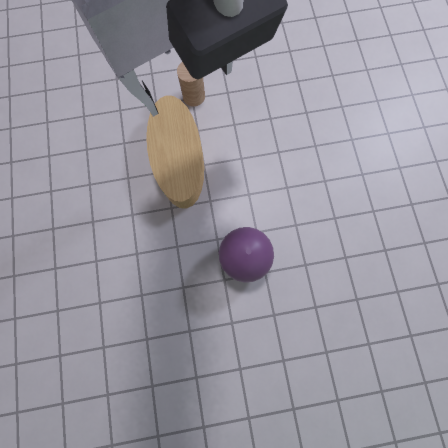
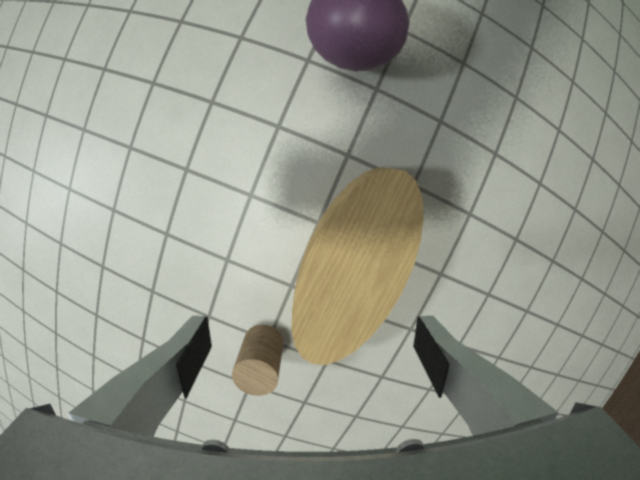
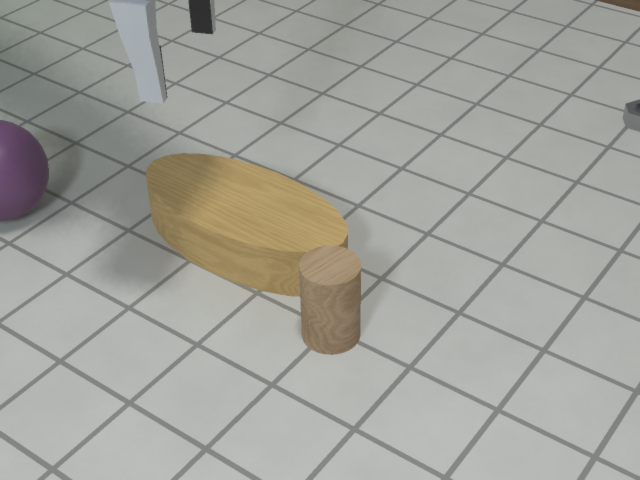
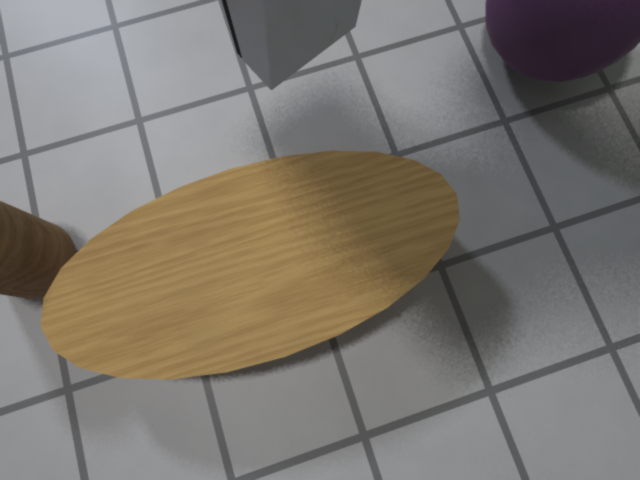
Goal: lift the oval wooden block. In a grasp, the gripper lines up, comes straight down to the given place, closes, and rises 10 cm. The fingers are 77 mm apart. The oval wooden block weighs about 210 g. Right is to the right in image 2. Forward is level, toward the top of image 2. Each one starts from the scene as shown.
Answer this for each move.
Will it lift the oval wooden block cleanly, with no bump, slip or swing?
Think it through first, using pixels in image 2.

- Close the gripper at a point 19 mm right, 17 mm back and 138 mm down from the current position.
Open fingertips: (286, 262) and (385, 261)
Their height above the table: 14 mm
Way in: a finger hits the oval wooden block at (391, 279).
Answer: No.

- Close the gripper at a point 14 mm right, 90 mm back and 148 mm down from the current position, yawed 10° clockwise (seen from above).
Open fingertips: (285, 331) and (370, 343)
Their height above the table: 4 mm
Way in: a finger hits the wooden cylinder at (275, 370).
Answer: No.
